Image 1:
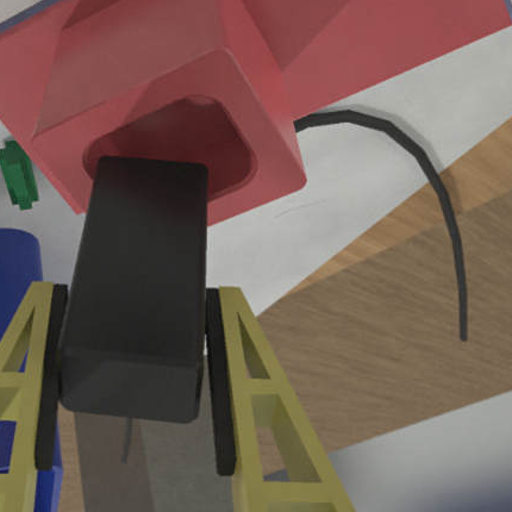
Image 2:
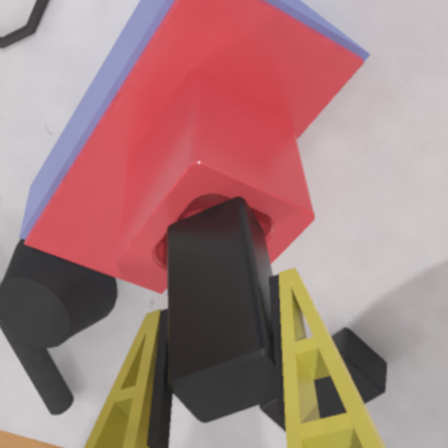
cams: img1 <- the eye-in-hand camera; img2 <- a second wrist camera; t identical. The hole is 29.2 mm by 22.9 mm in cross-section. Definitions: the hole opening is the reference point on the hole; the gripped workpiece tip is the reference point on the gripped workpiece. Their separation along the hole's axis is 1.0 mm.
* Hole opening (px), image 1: (169, 163)
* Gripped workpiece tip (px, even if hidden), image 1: (151, 186)
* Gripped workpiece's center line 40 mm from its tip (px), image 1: (131, 358)
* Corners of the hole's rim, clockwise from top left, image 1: (75, 151), (208, 88), (263, 175), (135, 229)
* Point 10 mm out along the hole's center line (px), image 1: (169, 196)
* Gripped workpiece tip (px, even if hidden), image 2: (215, 228)
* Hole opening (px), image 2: (212, 242)
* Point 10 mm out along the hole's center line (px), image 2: (214, 272)
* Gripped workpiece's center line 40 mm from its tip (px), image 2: (230, 365)
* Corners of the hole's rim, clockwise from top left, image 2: (204, 189), (281, 223), (219, 288), (147, 260)
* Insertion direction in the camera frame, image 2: [-0.03, -0.59, 0.80]
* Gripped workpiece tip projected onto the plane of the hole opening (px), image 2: (215, 225)
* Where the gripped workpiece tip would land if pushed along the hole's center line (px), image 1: (151, 183)

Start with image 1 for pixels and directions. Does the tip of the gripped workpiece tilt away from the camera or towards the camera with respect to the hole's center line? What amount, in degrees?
Towards, 2 degrees

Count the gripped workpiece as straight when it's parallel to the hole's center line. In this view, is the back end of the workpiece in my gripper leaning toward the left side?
Yes

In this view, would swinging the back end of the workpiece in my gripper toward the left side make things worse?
Yes

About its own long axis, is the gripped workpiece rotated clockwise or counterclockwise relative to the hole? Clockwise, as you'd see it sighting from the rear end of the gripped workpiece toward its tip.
Clockwise

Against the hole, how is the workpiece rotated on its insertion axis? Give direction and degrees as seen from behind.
Clockwise 32°

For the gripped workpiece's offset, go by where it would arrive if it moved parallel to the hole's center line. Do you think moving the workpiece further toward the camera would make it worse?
No

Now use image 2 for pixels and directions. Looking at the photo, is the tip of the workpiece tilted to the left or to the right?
To the left.

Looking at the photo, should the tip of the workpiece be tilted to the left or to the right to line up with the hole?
To the right.
